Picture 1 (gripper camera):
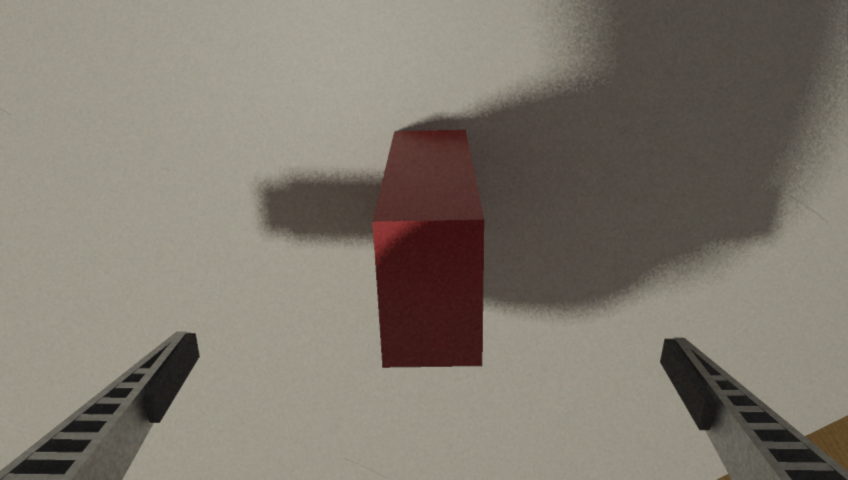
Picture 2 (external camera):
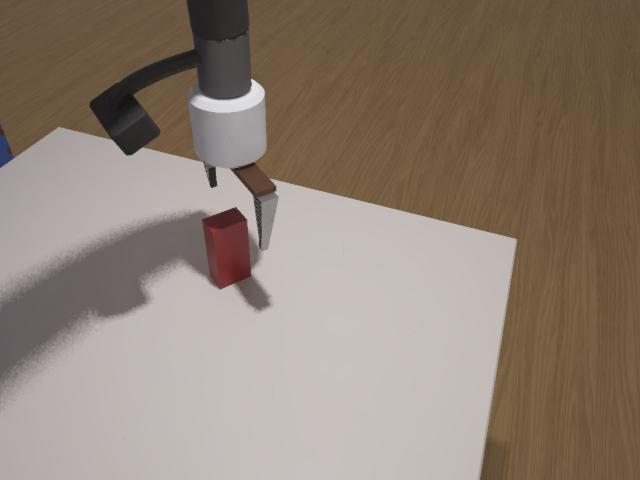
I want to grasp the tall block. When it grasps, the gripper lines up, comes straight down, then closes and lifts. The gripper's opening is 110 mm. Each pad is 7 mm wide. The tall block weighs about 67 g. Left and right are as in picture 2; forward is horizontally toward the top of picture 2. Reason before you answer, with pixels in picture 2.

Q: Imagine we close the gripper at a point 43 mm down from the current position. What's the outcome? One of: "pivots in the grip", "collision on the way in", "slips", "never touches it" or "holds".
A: Open fingertips: (218, 218) and (264, 279)
Their height above the table: 37 mm
Way in: clear.
The fingers overlap it by 43 mm from their tips.
Width at the pads: 23 mm
Once gripped, the pads press on it head-on.
Weight: about 67 g
Center of mass: (227, 249), 14 mm horizontally from the middle of where it's gripped
The pads can hold that.
Answer: holds
